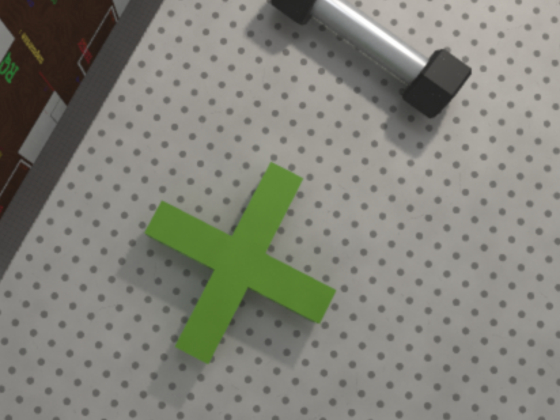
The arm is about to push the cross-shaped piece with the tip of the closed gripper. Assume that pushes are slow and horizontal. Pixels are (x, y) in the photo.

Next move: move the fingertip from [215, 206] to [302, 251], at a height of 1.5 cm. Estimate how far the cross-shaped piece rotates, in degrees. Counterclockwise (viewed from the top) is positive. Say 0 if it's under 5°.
-40
